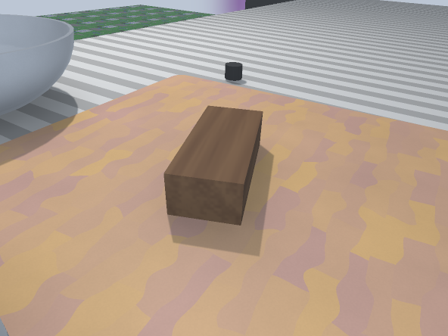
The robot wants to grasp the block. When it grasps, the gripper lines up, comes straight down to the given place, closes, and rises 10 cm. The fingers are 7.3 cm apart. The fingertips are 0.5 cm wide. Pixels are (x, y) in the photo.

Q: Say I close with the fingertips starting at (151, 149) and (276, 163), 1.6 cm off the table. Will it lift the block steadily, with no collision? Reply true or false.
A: true
